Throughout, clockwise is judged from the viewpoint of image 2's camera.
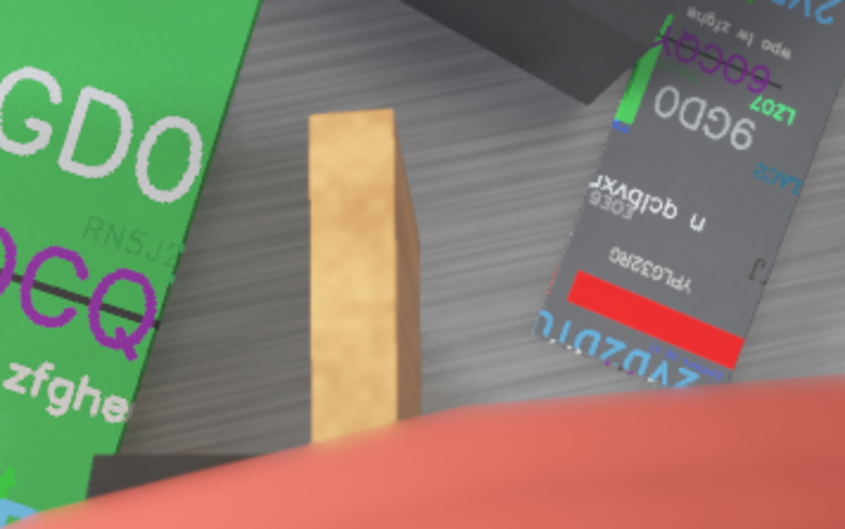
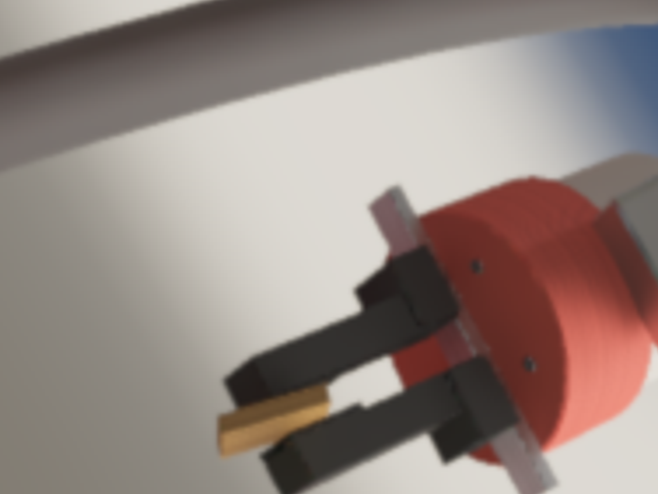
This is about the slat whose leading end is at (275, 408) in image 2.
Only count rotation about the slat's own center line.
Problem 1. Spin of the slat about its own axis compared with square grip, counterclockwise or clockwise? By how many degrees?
11.1° clockwise
